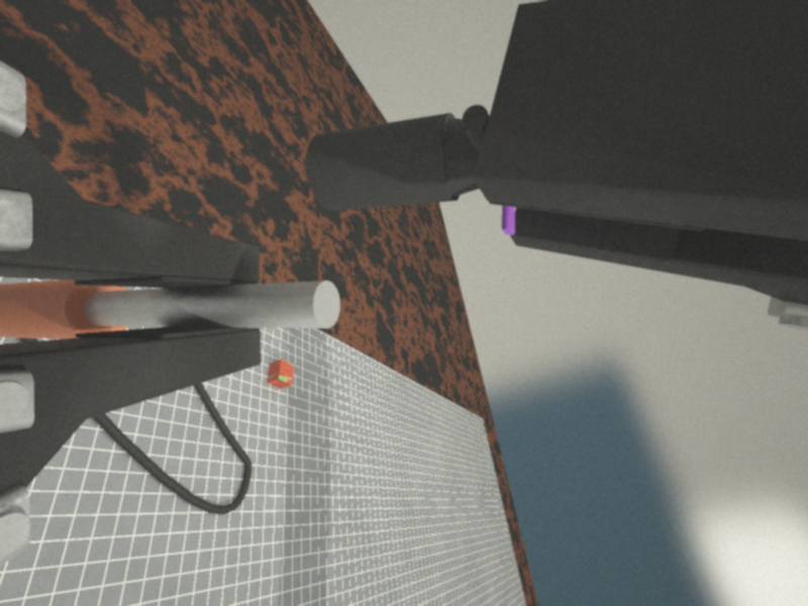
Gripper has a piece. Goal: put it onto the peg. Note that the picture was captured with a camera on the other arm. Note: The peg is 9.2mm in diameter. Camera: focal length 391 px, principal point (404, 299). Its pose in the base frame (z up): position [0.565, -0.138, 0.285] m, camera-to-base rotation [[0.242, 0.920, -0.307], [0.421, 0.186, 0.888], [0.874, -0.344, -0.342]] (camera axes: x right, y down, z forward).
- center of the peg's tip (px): (327, 304)
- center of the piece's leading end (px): (326, 173)
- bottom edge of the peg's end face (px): (330, 327)
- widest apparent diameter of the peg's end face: 47 px
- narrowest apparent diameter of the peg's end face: 27 px
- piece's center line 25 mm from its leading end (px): (454, 158)
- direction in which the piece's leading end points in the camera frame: [-0.93, -0.01, 0.36]
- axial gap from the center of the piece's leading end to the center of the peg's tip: 0.0010 m
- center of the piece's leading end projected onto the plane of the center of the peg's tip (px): (322, 173)
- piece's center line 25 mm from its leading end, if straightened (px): (453, 151)
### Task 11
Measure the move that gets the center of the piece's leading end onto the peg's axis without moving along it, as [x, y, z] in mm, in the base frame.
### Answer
[23.2, 5.7, -8.2]
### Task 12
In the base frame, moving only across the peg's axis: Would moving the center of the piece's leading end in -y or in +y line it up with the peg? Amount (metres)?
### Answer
+y, 0.0057 m
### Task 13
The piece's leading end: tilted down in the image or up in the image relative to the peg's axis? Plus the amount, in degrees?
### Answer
up, 2°
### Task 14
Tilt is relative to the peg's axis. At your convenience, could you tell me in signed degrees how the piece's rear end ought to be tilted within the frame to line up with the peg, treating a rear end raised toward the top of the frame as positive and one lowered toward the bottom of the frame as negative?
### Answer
+2°
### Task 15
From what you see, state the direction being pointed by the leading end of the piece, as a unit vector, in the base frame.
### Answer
[-0.35, -0.08, -0.93]
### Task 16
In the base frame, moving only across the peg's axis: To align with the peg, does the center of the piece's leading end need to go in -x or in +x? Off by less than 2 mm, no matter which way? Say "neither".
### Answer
+x
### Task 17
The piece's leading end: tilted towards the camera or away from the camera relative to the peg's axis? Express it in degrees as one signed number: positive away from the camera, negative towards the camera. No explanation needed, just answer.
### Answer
-1
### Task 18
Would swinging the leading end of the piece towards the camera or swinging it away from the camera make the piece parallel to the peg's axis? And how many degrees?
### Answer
away, 1°
